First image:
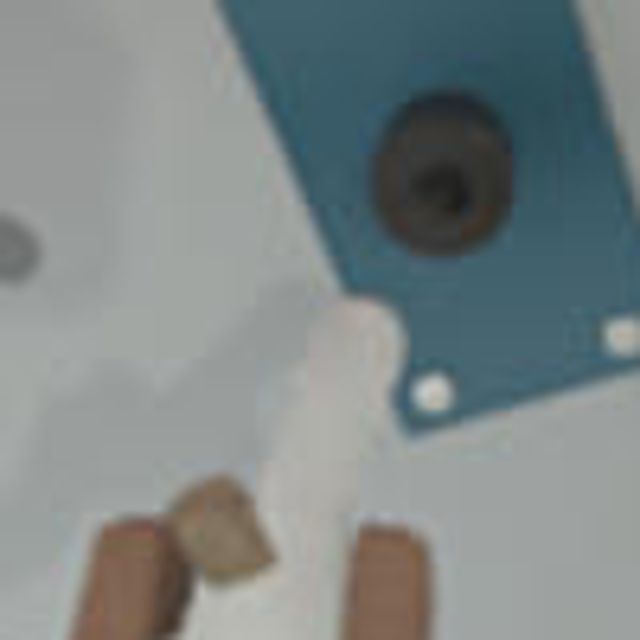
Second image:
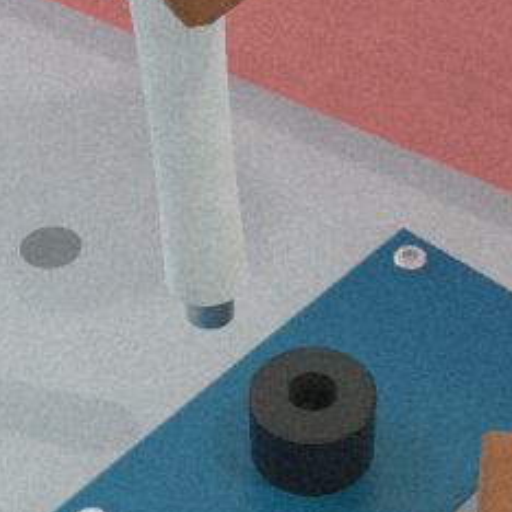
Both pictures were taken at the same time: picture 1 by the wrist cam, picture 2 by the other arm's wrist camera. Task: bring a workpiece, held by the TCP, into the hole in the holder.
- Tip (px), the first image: [366, 318]
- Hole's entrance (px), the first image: [441, 191]
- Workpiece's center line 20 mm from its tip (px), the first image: [334, 423]
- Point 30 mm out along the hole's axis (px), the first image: [420, 326]
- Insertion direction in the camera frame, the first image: [0.02, -0.56, 0.83]
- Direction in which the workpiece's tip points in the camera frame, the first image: [0.06, -0.57, 0.82]
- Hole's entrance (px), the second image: [312, 391]
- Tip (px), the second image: [210, 313]
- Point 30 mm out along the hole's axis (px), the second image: [313, 178]
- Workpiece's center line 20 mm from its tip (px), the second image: [193, 157]
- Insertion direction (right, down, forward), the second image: [-0.03, 0.62, 0.78]
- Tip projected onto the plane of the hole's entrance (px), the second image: [215, 380]
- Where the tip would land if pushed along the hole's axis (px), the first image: [377, 273]
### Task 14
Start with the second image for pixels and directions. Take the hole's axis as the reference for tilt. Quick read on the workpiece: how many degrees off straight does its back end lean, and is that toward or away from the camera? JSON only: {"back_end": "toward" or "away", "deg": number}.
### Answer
{"back_end": "away", "deg": 2}
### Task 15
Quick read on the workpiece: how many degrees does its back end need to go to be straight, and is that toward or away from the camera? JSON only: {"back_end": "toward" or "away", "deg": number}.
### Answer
{"back_end": "toward", "deg": 2}
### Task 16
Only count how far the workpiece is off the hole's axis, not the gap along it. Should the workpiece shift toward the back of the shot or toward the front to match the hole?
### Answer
Toward the front
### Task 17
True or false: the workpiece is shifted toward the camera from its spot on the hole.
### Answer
False
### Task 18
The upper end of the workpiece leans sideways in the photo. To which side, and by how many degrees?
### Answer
Left, 2°
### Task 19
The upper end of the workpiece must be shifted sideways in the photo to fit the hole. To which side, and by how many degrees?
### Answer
Right, 2°
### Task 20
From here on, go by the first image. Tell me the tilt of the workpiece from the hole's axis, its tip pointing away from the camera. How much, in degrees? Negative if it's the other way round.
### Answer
-1
